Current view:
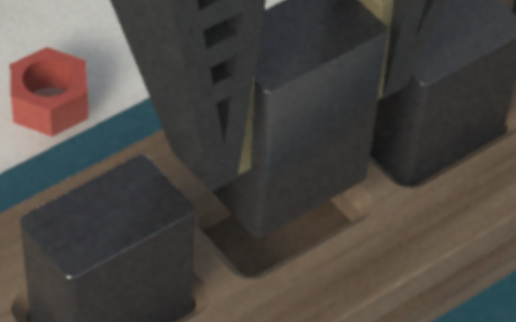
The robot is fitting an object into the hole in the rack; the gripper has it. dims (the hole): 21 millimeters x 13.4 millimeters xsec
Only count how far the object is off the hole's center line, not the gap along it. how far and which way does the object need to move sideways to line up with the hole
1 mm left
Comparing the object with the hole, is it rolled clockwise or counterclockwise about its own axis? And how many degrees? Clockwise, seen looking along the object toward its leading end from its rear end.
0°
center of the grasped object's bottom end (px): [287, 181]
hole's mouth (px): [278, 208]
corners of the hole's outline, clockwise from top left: [192, 211], [307, 148], [364, 206], [248, 272]
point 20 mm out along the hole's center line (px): [286, 112]
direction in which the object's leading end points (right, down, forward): [-0.02, 0.58, 0.81]
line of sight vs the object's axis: 41°
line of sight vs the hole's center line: 40°
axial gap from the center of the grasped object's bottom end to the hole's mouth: 6 mm
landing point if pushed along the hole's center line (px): [285, 208]
